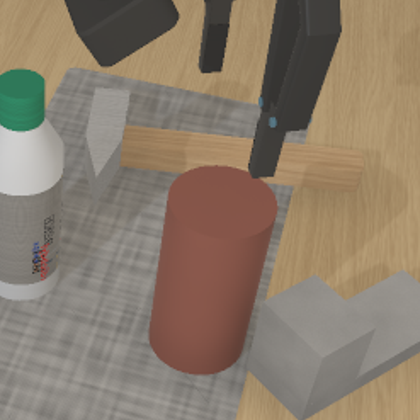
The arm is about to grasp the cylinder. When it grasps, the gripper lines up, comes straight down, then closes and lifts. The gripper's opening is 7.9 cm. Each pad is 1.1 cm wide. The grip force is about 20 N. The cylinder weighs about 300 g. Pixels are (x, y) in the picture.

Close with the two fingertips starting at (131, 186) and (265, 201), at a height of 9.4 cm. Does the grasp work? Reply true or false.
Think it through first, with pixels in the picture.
Way in: clear.
The fingers overlap it by 2.4 cm from their tips.
They only catch its edge, so the first finger pushes it aside.
Answer: false
